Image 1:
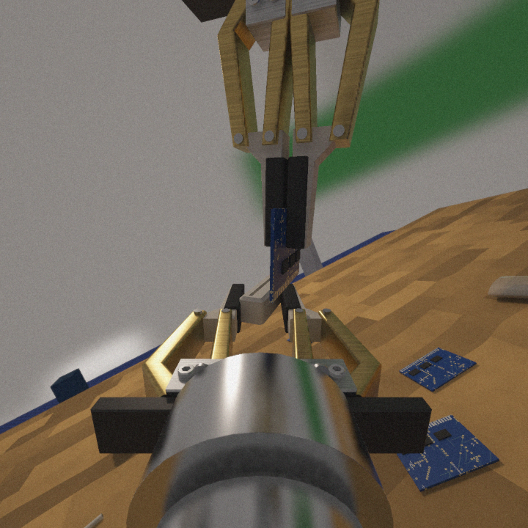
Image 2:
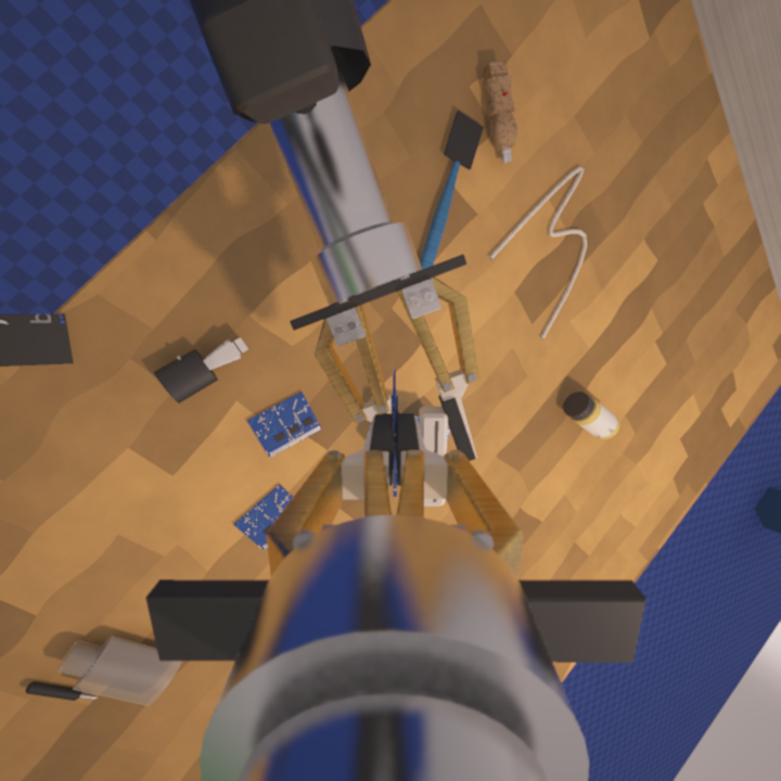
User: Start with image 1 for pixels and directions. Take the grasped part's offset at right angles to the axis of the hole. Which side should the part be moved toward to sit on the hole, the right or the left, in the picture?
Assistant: left

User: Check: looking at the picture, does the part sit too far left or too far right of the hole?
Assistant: Too far right

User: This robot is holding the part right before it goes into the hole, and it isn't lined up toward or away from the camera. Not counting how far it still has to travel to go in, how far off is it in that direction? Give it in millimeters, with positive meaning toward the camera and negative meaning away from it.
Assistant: +40.3 mm

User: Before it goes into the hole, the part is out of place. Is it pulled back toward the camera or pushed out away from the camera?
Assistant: Pulled back

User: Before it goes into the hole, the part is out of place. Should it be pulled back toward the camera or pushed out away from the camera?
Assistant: Pushed out
